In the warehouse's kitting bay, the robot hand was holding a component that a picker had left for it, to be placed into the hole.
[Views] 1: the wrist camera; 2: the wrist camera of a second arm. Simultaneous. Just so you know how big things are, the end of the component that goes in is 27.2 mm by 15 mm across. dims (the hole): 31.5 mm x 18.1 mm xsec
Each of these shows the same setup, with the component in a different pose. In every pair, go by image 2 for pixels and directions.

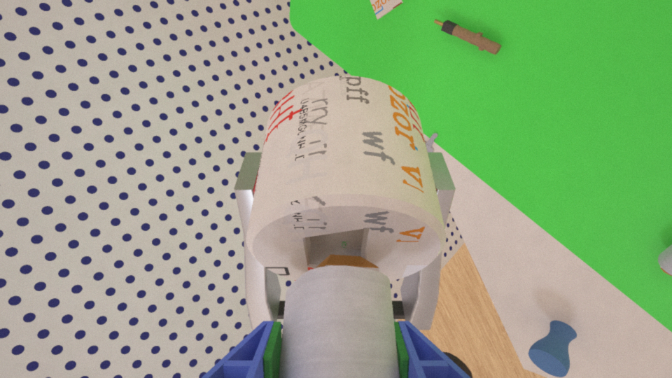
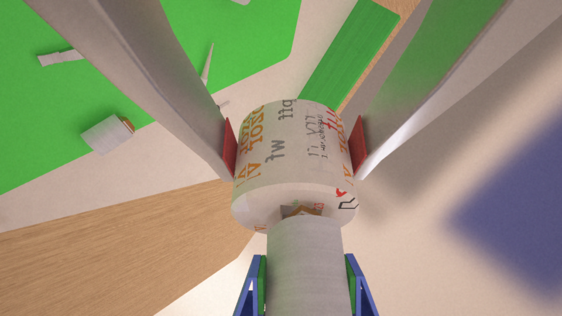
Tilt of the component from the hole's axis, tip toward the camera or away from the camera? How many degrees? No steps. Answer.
0°

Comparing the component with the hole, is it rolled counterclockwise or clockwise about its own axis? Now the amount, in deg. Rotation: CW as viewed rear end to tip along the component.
Clockwise, 26°
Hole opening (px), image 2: (300,218)
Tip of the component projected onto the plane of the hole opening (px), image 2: (301,212)
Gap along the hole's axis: 0 mm

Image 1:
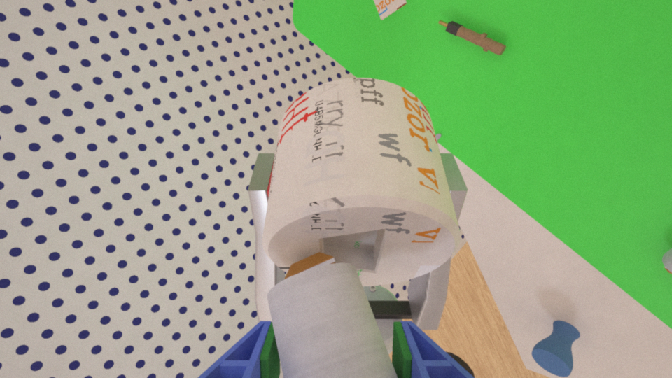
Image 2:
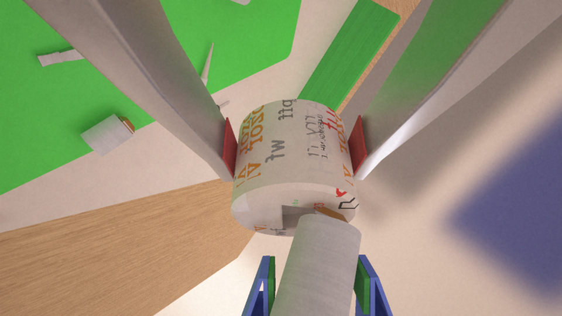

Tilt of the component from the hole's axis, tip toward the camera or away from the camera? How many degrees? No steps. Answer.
Away, 3°

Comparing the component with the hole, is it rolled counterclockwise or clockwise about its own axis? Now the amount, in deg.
0°
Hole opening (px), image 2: (300,218)
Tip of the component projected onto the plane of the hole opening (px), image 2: (331,213)
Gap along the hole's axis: 2 mm

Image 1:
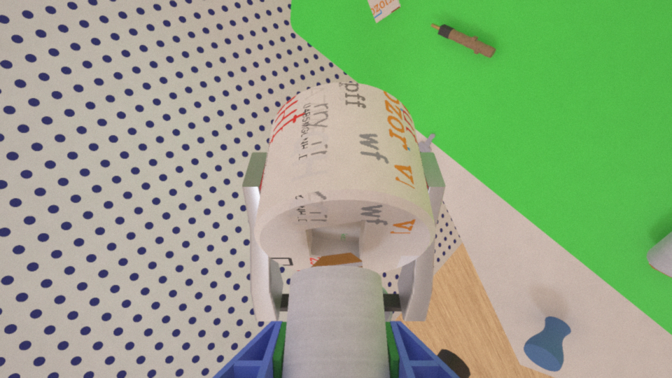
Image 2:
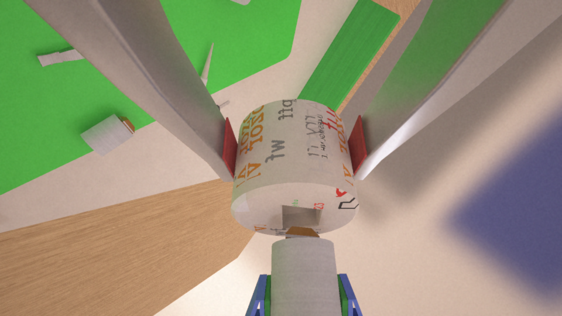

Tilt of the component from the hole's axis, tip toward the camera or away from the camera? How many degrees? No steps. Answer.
0°

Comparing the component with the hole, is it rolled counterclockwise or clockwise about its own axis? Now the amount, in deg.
0°
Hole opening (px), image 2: (300,218)
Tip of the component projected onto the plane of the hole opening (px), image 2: (300,218)
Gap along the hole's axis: 7 mm

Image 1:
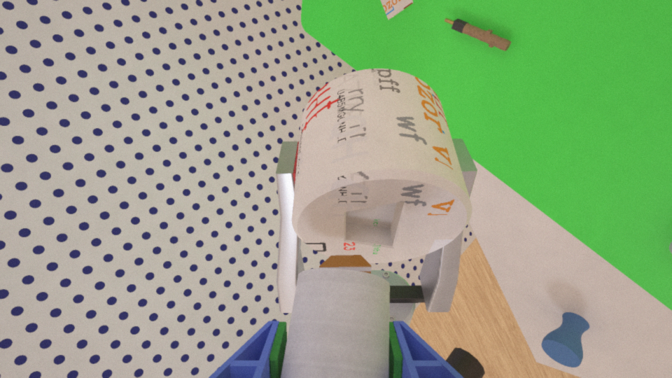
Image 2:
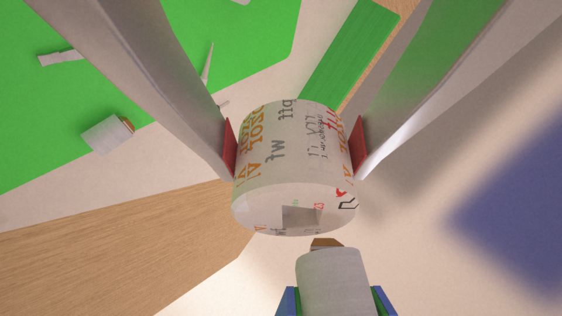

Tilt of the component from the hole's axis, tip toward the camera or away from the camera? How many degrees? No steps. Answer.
Away, 3°

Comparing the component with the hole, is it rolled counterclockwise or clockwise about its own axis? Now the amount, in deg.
Clockwise, 1°
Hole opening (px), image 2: (300,218)
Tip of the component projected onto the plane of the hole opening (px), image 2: (319,217)
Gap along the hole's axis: 12 mm

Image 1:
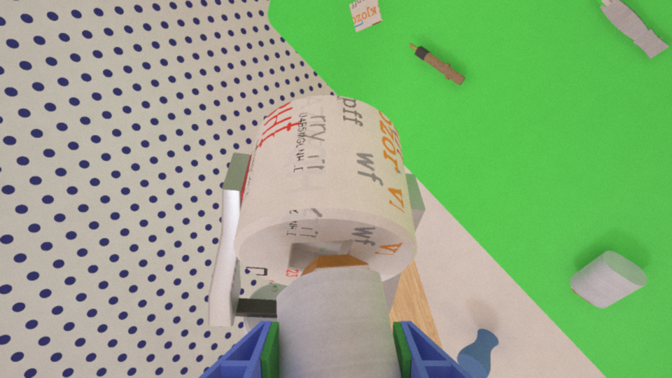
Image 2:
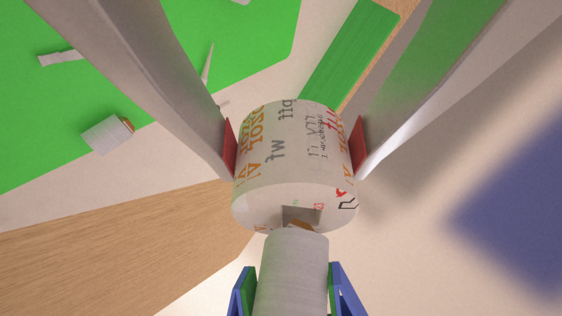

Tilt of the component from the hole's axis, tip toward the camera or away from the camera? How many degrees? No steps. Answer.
Away, 2°

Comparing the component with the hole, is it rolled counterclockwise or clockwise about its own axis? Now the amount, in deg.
Clockwise, 17°
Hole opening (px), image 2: (300,218)
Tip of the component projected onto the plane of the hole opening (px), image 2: (296,220)
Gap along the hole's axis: 2 mm
